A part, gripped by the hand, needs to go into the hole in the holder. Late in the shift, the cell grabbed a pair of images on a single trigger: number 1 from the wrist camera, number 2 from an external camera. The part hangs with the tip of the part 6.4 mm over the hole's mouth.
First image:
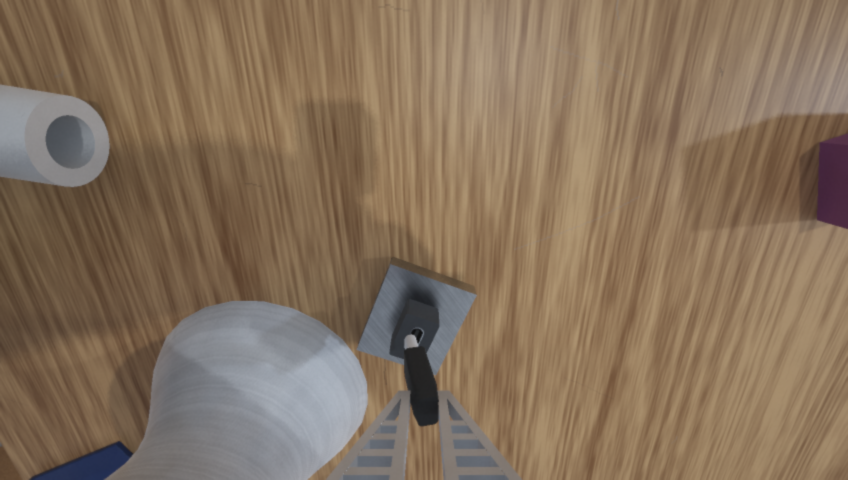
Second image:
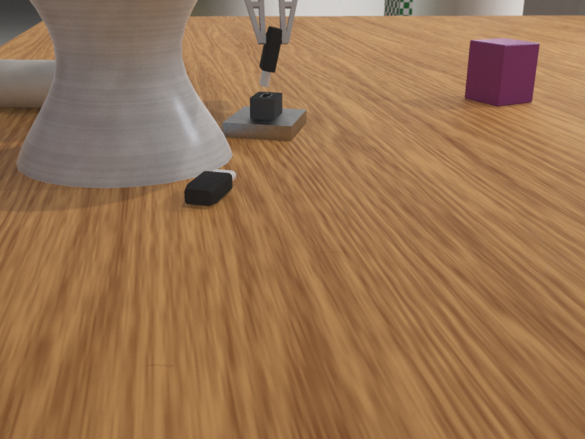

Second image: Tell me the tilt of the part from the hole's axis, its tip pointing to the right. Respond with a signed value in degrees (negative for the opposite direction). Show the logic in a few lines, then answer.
Tip at (263, 85)
30 mm back along its center line: (273, 39)
If it were straight, that would be at (263, 38)
The difference has a component of 9.7 px to the right
At about 1.56 px/mm, that's 9.7 / 1.56 = 6.2 mm
Its rear end leans asin(6.2 / 30) = 12° that way, so its tip points to the left
Answer: -12
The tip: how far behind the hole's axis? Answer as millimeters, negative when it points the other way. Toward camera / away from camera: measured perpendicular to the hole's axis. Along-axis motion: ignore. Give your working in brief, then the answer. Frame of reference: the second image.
The second image: tip at (263, 85), hole at (266, 95)
The first image: tip at (410, 346), hole at (414, 339)
Let g be the gap along the axis, d the offset away from the second image's camera, and s the offset to the right in the second image
s ≈ -1.7 mm
In the second image it looks 6.5 mm out along the axis: 0.98 g + 0.19 d = 6.5
In the first image it looks 2.9 mm out along the axis: 0.59 g - 0.8 d + 0.07 s = 2.9
Solving: g = 6.4 mm, d = 1.0 mm
Answer: +1.0
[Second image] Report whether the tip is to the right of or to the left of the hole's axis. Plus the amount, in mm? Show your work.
Tip at (263, 85), hole at (266, 95)
Gap along the axis ≈ 6.4 mm
Pushed straight in, it lands at (263, 95)
Its miss has a component of 2.6 px to the left
Scale that way ≈ 1.52 px/mm
Offset = 2.6 / 1.52 = 1.7 mm
Answer: left, 1.7 mm
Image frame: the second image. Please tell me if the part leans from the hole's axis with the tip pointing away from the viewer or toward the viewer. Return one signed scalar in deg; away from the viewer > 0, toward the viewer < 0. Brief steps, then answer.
If it were straight, the part would be seen about 80° from end-on
It's seen about 81° from end-on
Its rear end leans 81 - 80 = 1° away from the viewer, so its tip points toward the viewer
Answer: -1
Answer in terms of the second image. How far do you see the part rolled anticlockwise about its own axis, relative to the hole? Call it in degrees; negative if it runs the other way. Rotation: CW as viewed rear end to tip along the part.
+22
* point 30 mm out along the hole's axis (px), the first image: (412, 386)
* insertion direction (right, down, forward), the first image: [0.00, -0.35, 0.94]
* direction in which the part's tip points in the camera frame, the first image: [-0.21, -0.35, 0.91]
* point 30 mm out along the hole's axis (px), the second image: (266, 48)
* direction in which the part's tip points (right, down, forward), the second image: [-0.22, 0.92, 0.32]
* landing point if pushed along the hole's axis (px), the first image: (410, 337)
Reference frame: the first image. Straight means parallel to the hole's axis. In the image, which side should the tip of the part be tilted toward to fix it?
Right
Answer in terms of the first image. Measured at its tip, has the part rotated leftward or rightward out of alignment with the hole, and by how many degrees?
Leftward, 12°
